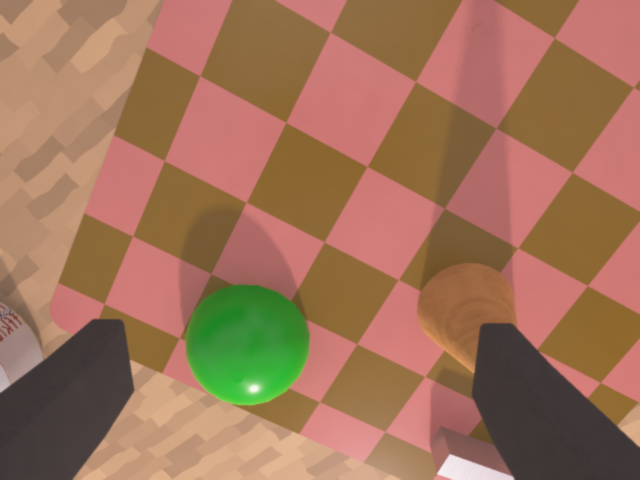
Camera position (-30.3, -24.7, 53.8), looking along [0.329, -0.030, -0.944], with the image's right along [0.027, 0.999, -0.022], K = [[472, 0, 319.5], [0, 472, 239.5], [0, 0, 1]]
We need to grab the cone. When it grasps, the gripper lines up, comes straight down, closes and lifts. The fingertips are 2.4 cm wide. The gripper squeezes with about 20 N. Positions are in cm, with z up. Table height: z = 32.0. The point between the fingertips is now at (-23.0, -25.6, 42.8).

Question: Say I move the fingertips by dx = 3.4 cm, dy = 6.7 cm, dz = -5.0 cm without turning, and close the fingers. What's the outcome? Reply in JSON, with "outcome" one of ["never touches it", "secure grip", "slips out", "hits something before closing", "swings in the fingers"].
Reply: {"outcome": "secure grip"}

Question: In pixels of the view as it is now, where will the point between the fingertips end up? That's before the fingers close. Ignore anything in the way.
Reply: (483, 360)

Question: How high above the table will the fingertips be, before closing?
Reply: 5.8 cm

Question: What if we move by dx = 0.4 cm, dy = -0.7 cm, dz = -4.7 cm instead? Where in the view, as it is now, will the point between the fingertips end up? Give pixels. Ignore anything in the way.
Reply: (289, 295)

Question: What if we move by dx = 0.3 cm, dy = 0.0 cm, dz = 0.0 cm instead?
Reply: (301, 368)
